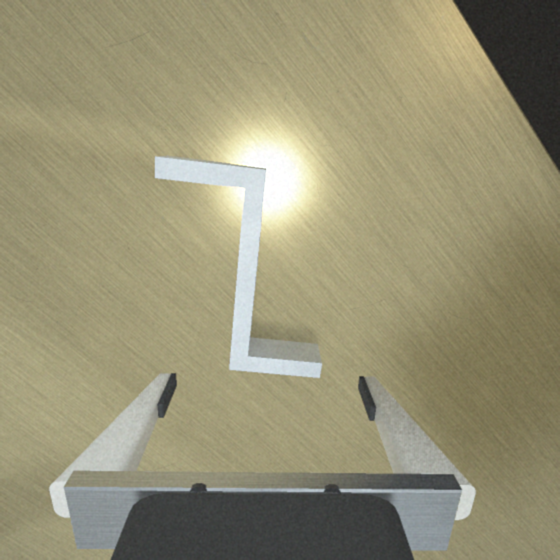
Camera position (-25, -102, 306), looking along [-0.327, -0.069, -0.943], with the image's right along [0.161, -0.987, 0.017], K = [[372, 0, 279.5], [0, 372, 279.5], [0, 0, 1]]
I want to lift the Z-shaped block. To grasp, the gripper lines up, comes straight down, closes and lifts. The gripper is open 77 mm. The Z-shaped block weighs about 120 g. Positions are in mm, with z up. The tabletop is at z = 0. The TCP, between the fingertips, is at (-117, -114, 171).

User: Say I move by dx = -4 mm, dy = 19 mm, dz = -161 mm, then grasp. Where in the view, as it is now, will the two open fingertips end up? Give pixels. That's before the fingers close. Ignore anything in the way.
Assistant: (201, 267) and (293, 269)

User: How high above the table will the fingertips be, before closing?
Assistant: 10 mm

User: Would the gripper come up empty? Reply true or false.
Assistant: false
